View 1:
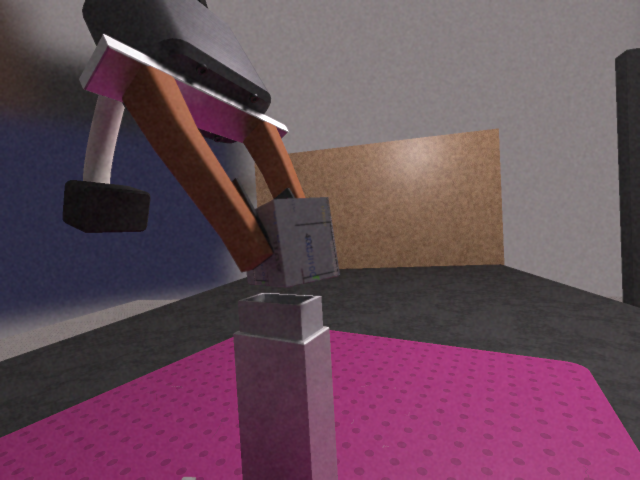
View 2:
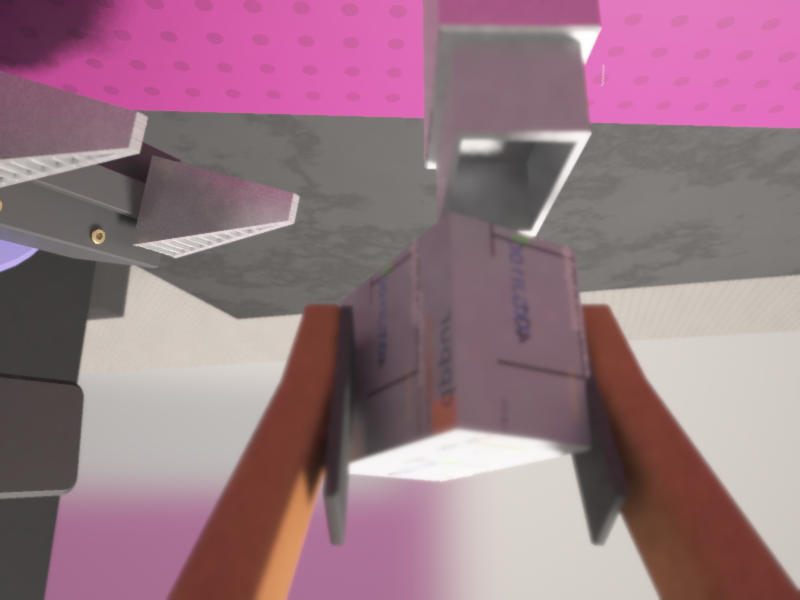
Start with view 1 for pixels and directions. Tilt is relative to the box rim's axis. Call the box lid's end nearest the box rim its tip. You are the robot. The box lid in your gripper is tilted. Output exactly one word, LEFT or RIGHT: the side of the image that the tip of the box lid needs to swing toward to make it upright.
LEFT

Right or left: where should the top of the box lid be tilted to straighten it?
right

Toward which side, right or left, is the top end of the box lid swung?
left

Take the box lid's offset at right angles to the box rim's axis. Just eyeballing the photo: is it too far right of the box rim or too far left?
It's too far right.

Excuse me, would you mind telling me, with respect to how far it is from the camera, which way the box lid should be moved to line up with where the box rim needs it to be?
Farther from the camera

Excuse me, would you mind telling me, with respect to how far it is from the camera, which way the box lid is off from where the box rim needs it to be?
Too near the camera

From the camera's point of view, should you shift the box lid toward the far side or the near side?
The far side

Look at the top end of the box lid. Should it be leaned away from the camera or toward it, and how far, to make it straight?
Toward the camera, 3 degrees

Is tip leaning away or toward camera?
toward

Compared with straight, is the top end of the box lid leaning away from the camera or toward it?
Away
